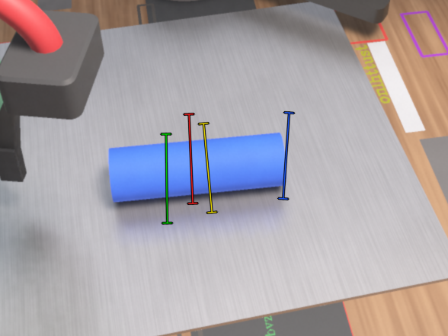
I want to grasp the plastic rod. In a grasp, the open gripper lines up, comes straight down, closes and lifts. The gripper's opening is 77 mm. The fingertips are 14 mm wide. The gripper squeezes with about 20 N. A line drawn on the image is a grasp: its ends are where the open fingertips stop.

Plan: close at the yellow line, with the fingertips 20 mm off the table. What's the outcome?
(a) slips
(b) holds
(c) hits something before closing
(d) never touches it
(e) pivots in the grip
b
